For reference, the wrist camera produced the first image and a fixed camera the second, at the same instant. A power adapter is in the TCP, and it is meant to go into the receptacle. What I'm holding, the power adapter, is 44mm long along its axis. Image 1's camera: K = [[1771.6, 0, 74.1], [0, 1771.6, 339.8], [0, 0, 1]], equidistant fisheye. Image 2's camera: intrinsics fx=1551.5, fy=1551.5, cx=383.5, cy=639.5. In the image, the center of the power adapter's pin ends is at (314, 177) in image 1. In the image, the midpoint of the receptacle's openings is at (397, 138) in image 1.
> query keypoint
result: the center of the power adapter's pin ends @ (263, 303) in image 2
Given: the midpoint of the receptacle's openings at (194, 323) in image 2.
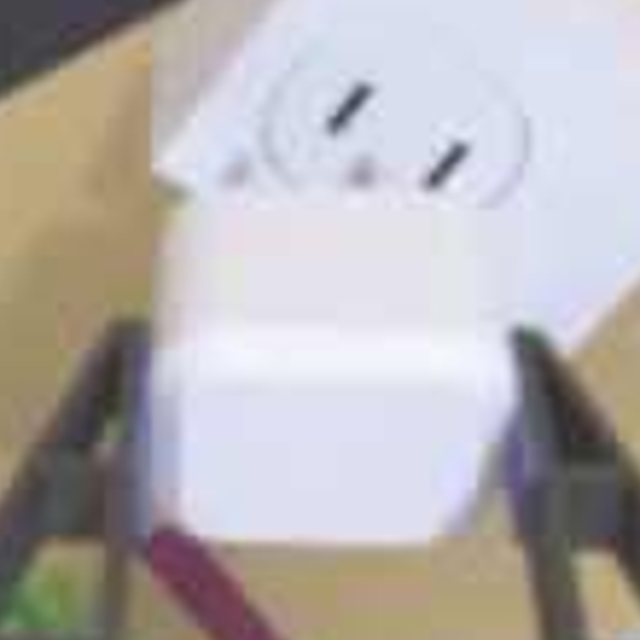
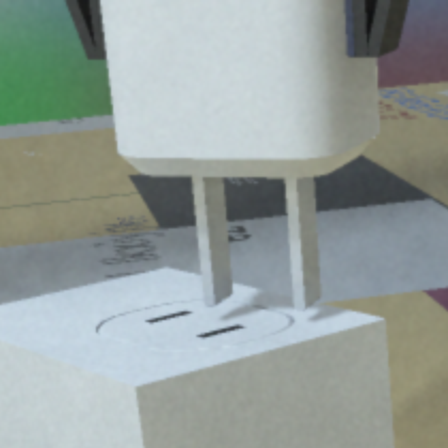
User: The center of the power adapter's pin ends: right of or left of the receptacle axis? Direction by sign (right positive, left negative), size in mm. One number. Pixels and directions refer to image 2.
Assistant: +9.4
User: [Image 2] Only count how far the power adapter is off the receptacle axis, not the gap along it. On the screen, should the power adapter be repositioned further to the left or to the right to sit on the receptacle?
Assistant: It should be repositioned further to the left.
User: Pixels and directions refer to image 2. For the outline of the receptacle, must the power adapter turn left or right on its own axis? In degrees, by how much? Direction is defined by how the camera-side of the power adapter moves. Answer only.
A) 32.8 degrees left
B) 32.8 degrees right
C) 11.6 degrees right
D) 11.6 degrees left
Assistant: A
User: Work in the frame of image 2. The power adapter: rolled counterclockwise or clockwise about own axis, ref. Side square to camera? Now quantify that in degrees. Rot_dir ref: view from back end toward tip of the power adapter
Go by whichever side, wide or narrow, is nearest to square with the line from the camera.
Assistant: 22.8 degrees clockwise
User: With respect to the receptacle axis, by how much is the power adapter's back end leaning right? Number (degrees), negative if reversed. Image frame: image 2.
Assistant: +1.2
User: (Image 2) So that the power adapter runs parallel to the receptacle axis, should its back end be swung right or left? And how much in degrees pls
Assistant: 1.2 degrees left
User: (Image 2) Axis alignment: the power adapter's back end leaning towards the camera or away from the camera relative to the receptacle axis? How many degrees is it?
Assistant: 1.4 degrees towards
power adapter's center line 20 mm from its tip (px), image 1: (321, 290)
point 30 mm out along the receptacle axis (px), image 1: (431, 314)
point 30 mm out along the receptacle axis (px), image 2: (165, 86)
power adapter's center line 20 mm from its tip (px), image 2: (250, 147)
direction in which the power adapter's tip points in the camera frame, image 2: [0.04, 0.89, 0.45]
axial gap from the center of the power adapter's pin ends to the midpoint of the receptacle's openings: 1.9 mm
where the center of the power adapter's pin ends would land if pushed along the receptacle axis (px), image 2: (264, 317)
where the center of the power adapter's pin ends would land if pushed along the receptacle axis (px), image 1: (313, 167)
